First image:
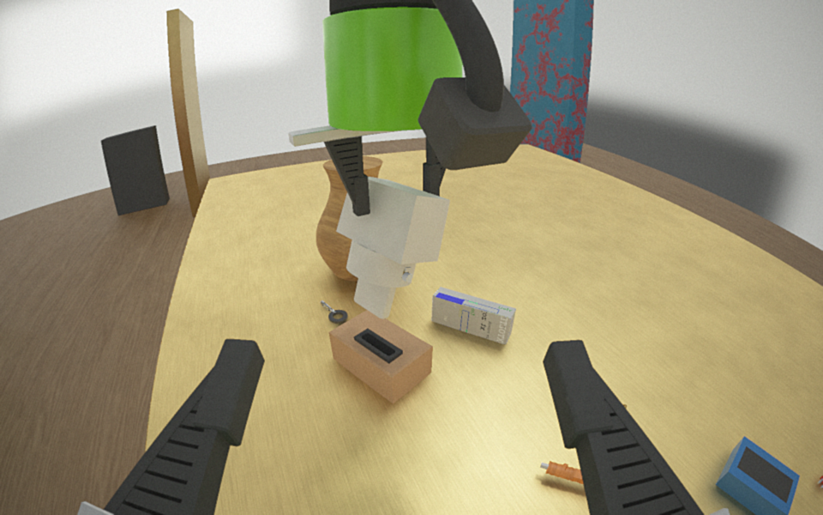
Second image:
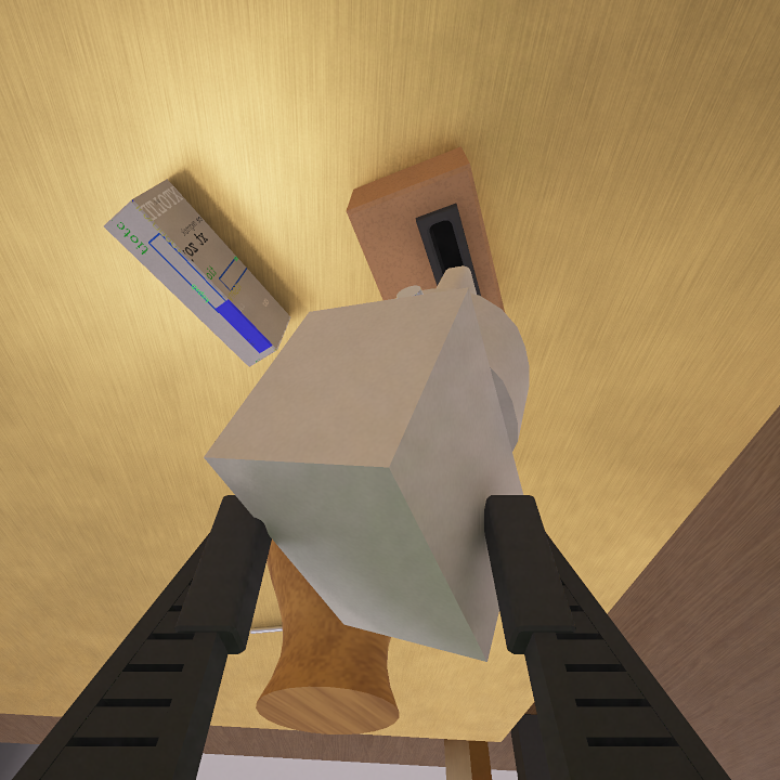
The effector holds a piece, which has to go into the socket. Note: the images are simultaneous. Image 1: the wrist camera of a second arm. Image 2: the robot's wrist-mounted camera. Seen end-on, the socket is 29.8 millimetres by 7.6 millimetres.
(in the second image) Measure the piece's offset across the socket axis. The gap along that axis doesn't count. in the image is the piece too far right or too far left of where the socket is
too far right
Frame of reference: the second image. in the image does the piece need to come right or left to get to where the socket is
left
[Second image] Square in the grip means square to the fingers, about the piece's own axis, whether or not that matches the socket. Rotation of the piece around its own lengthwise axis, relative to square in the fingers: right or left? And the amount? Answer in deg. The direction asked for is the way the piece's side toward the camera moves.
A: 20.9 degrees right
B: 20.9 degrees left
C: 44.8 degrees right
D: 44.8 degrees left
B
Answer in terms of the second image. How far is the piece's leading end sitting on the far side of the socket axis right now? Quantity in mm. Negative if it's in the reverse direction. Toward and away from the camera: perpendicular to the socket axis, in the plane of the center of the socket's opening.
2.3
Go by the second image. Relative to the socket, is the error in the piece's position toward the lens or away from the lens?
Away from the lens
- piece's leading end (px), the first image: (370, 308)
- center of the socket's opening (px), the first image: (377, 343)
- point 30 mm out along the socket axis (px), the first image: (375, 309)
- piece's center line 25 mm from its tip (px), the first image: (378, 273)
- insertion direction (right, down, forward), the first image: [0.00, 0.88, 0.48]
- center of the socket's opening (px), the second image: (451, 264)
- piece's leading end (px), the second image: (469, 310)
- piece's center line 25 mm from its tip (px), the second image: (447, 362)
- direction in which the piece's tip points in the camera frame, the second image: [0.34, -0.65, 0.68]
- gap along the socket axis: 30.1 mm
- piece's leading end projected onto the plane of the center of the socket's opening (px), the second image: (459, 268)
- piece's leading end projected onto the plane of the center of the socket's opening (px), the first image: (373, 343)
